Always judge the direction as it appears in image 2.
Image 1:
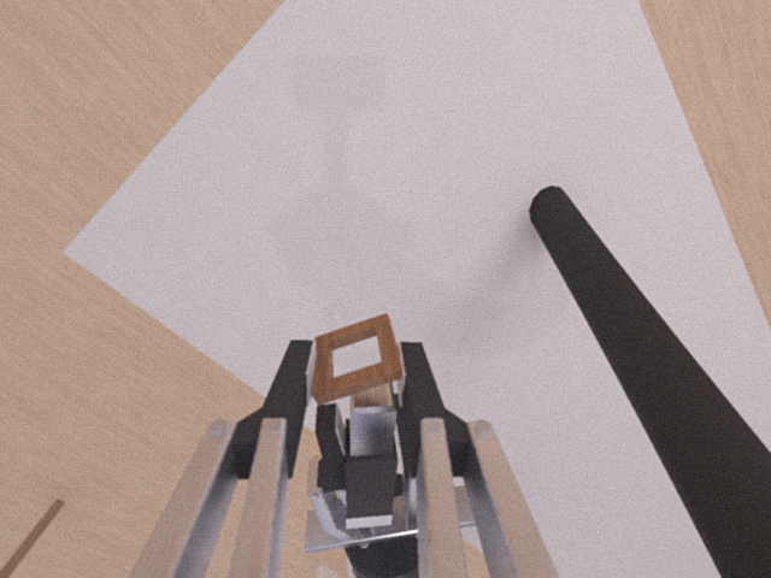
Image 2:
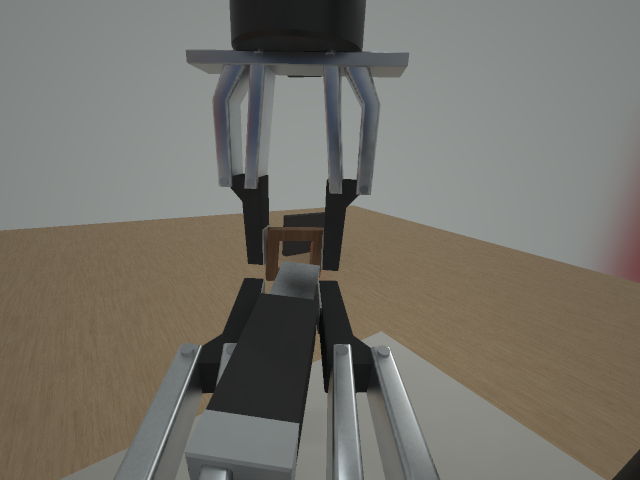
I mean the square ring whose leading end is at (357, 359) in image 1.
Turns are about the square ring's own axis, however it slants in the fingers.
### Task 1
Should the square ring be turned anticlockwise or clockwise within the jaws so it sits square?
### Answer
anticlockwise
